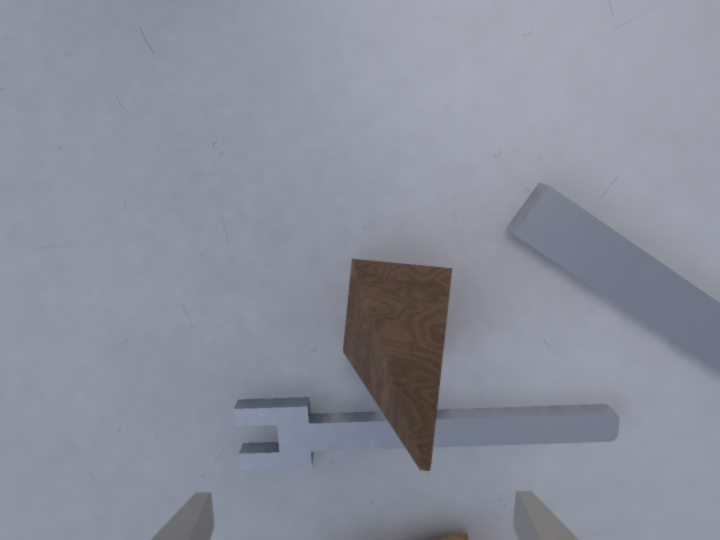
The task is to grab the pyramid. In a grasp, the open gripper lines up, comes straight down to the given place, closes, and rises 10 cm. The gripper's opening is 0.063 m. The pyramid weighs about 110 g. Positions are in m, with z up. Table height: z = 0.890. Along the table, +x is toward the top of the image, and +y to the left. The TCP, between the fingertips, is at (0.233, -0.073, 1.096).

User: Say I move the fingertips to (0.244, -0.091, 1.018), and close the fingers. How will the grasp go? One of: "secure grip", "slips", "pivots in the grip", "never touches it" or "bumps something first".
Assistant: never touches it

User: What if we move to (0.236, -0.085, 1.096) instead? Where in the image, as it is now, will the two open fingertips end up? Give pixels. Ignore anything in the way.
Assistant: (270, 498) and (574, 496)

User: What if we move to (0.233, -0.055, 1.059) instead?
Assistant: (186, 414) and (413, 412)

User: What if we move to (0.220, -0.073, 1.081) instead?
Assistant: (234, 513) and (492, 511)

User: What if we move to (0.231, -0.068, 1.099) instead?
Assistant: (185, 530) and (495, 528)

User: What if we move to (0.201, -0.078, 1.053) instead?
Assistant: (276, 500) and (484, 499)

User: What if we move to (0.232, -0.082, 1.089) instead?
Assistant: (265, 494) and (548, 492)
